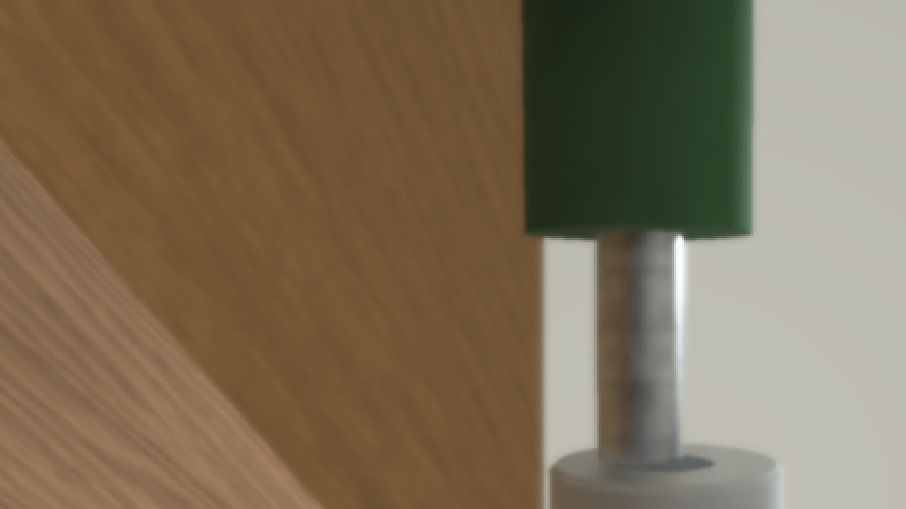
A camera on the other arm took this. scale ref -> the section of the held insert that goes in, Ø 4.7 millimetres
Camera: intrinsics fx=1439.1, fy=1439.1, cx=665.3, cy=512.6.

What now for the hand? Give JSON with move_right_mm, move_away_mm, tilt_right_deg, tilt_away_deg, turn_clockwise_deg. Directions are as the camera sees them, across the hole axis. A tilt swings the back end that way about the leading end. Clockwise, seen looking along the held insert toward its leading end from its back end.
{"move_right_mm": 1.5, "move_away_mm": 1.3, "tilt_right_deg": 0, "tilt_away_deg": -6, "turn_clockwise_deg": 0}
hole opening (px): (665, 462)
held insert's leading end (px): (639, 460)
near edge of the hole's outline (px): (666, 472)
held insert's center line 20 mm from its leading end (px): (638, 87)
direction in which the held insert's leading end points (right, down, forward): [0.00, 0.99, 0.12]
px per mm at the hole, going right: 17.8
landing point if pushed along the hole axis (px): (639, 467)
